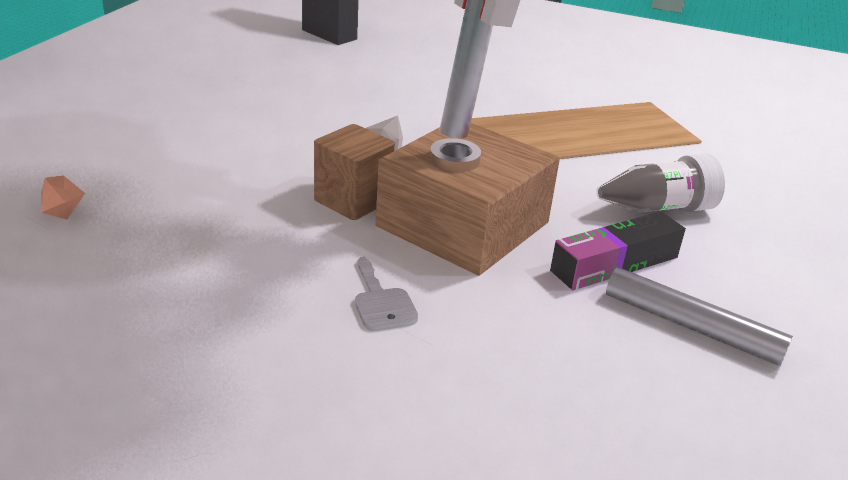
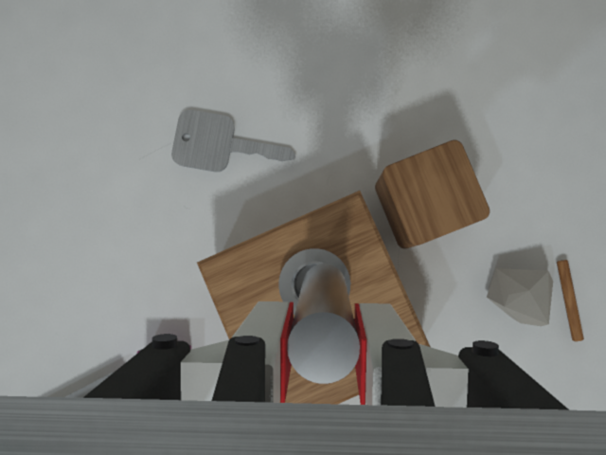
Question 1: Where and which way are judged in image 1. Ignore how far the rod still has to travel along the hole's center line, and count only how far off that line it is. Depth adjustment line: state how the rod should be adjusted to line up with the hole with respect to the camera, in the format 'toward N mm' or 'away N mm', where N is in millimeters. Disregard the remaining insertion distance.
toward 2.9 mm
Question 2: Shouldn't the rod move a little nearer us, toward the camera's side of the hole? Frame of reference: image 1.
Yes
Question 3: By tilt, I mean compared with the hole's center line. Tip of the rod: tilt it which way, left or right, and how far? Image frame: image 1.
6° to the right
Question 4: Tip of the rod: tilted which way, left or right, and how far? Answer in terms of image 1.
6° to the left
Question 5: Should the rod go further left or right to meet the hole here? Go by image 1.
right
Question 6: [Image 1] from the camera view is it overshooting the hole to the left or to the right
to the left
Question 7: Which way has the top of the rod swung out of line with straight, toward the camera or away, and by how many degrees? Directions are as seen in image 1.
Away from the camera, 4°
